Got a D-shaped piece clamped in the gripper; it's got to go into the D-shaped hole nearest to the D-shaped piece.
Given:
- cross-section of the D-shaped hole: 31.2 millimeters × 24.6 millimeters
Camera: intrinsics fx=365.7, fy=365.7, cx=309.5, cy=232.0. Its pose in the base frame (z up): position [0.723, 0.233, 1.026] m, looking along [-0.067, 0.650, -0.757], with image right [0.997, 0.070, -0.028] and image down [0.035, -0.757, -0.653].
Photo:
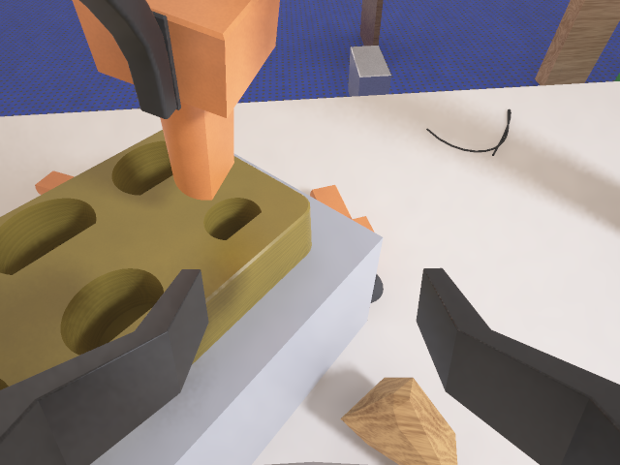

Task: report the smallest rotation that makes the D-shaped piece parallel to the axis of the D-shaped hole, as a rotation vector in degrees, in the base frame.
[-9, -12, 0]
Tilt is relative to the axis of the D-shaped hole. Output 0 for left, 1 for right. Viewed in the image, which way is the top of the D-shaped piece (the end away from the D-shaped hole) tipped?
1
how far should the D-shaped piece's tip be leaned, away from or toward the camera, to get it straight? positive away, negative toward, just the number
-13°
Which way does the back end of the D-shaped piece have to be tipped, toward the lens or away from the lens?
Away from the lens
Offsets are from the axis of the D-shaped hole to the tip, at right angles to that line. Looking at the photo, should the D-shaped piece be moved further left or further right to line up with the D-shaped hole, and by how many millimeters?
Further right, 6.4 mm
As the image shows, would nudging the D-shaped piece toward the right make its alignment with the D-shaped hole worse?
No
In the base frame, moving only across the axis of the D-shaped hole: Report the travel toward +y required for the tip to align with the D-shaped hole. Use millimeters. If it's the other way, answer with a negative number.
-3.4
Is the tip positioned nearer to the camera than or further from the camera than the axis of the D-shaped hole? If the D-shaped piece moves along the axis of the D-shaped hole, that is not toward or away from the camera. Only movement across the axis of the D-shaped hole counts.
Further
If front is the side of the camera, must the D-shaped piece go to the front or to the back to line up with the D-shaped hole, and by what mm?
To the front, 6.5 mm.
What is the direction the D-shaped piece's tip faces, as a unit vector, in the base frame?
[-0.21, 0.16, -0.96]
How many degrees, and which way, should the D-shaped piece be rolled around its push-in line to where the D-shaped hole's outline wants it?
23° clockwise.
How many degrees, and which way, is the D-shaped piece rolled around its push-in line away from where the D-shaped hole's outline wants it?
23° counterclockwise.
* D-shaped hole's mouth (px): (233, 217)
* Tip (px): (206, 174)
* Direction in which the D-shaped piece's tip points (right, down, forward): [-0.17, 0.50, 0.85]
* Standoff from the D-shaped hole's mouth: 26.9 mm
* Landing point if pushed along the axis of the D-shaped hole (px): (218, 212)
